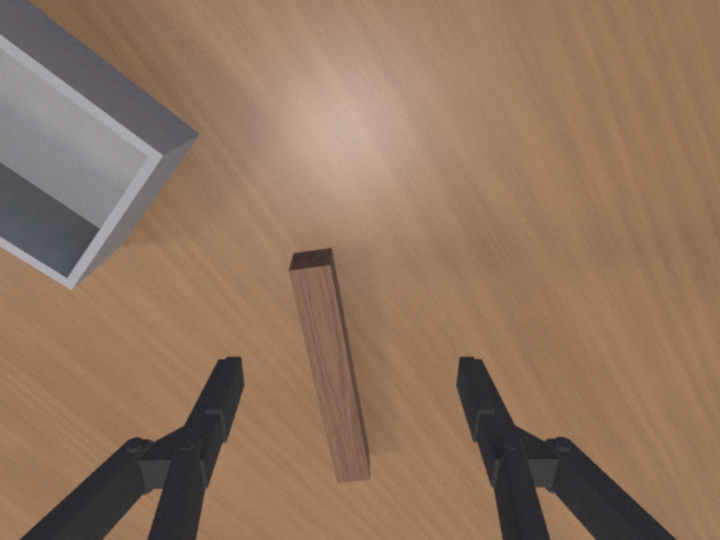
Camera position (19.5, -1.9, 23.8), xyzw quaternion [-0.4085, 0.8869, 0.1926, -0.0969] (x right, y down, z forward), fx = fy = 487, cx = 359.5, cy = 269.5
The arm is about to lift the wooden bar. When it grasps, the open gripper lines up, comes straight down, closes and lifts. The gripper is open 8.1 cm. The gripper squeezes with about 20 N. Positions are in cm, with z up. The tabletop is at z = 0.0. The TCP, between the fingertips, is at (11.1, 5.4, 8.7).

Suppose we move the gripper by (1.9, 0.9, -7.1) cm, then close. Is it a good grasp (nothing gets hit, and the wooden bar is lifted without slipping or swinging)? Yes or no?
Yes

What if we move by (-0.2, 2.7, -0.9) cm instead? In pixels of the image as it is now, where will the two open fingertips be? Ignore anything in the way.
(205, 395) and (402, 395)

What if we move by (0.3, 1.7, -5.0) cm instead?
(234, 322) and (404, 322)
